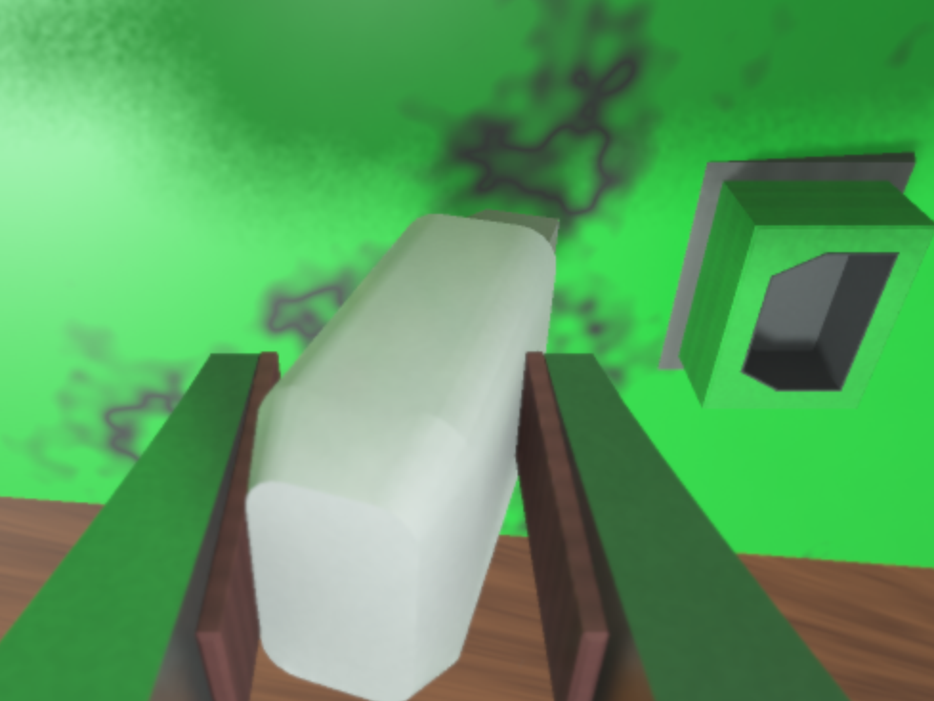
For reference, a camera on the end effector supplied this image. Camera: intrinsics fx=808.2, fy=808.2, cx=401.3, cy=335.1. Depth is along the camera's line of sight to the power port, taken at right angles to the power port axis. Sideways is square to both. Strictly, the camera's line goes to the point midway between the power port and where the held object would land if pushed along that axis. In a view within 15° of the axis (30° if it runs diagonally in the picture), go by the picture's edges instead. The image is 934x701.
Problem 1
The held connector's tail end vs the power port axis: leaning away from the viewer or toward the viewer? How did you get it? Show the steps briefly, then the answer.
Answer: Tip at (492, 292)
30 mm back along its center line: (413, 444)
If it were straight, that would be at (523, 480)
The difference has a component of 61.9 px toward the viewer
At about 8.77 px/mm, that's 61.9 / 8.77 = 7.1 mm
Its tail end leans asin(7.1 / 30) = 14° that way, so its tip points away from the viewer
Final answer: toward
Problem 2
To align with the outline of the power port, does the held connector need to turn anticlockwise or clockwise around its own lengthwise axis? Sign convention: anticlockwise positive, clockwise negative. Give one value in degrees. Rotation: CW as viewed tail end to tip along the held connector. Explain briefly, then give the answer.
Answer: Across its tip, its midline runs from (437, 283) to (549, 302)
Matched to the power port, that would run from (437, 283) to (549, 302)
So it's rolled about 0°
Final answer: 0
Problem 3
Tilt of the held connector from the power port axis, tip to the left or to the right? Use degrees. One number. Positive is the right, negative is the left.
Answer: 14
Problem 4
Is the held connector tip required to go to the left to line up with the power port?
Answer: no
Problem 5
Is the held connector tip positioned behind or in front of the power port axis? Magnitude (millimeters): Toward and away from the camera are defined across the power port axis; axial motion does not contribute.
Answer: in front, 29.5 mm
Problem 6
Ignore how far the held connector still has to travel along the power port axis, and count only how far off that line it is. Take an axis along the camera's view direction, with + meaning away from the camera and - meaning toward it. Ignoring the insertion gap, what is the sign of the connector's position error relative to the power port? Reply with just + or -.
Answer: -
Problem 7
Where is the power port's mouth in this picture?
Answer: (811, 326)
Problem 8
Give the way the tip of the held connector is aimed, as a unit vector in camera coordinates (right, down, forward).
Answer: [0.32, -0.49, 0.81]
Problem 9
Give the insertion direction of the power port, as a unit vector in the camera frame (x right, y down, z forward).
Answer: [0.00, -0.59, 0.81]
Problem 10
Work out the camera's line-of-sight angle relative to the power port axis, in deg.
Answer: 43°
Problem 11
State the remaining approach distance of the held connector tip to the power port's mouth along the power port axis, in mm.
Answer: 6.5 mm
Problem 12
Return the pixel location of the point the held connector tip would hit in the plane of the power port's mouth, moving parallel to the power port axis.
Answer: (487, 263)
